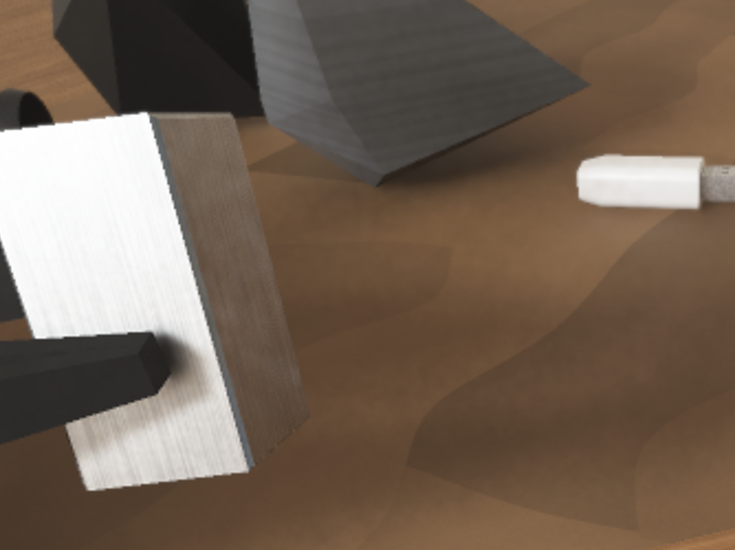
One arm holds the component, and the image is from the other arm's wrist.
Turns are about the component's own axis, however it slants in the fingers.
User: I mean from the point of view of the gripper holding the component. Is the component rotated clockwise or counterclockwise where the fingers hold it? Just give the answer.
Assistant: Counterclockwise
